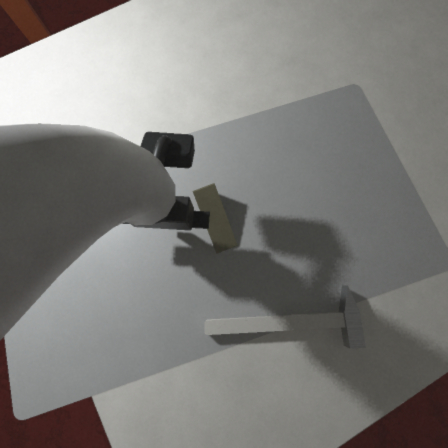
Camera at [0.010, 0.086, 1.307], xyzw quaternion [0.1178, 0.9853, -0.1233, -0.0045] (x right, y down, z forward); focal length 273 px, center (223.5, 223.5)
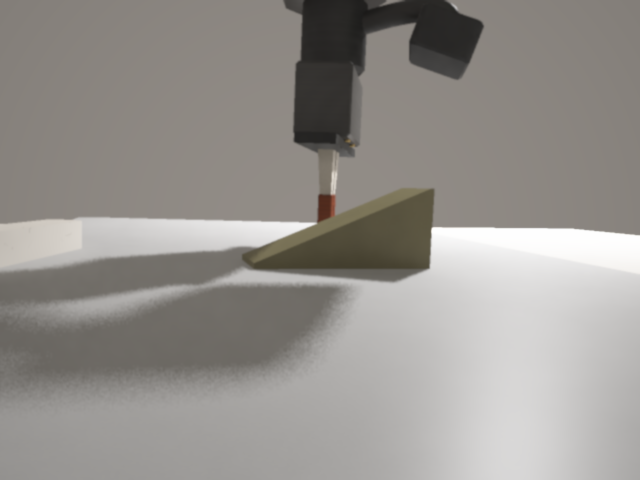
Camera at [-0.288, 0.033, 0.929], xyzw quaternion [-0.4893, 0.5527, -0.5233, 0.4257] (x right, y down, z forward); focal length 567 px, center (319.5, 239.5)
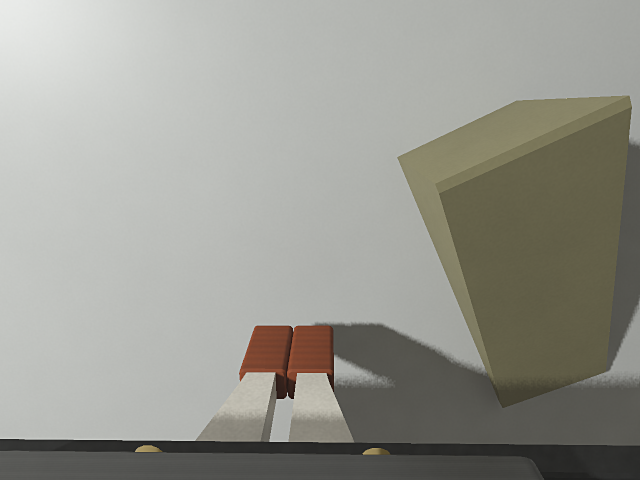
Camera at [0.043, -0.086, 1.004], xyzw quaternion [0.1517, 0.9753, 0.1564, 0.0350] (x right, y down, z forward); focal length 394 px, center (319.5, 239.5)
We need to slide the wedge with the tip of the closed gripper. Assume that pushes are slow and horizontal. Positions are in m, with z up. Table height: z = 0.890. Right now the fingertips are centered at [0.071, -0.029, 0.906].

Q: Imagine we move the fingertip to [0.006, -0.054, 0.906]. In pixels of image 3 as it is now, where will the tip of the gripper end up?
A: [508, 188]

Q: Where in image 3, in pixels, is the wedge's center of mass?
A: [514, 249]

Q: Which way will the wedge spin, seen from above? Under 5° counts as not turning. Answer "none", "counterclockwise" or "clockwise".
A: clockwise
